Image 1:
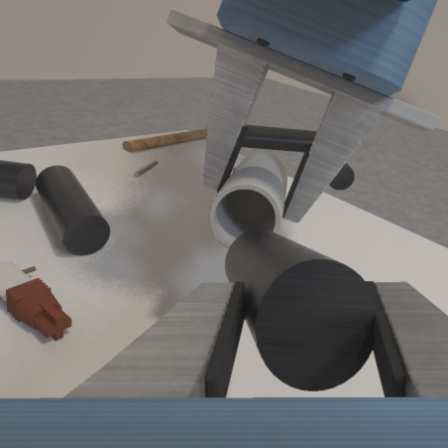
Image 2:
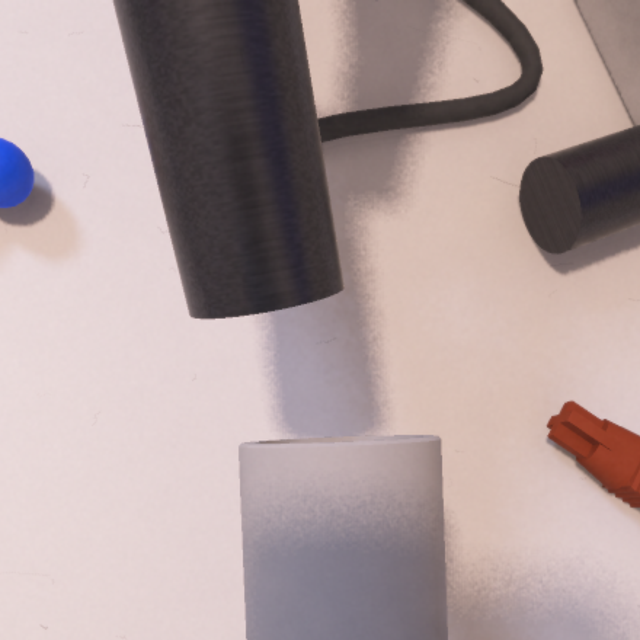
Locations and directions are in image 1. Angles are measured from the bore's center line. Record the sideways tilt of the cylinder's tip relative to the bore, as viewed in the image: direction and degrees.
Left, 9°
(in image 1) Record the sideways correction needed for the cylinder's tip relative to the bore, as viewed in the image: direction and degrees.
Right, 9°
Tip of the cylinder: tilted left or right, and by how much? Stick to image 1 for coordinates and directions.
Left by 9°
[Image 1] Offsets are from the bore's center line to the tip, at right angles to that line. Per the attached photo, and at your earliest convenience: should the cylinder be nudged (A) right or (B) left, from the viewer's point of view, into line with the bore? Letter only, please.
B
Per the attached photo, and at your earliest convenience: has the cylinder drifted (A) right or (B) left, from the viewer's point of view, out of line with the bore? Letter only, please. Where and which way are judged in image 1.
A
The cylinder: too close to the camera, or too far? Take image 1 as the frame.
Too far
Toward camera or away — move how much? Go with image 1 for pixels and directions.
5.9 mm toward the camera.
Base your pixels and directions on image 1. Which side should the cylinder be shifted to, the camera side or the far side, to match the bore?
The camera side, 5.9 mm.
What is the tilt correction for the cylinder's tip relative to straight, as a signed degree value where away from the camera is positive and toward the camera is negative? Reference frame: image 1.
-18°
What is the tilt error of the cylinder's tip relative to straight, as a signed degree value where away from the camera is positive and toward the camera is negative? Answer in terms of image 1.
+18°
